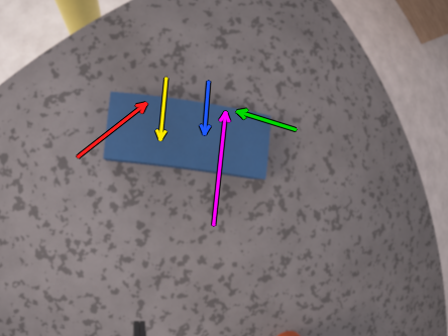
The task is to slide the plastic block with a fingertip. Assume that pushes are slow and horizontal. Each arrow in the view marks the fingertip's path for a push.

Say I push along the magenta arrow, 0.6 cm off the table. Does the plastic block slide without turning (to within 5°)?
No

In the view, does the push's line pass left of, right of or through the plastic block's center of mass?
Right of it

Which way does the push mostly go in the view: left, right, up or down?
up
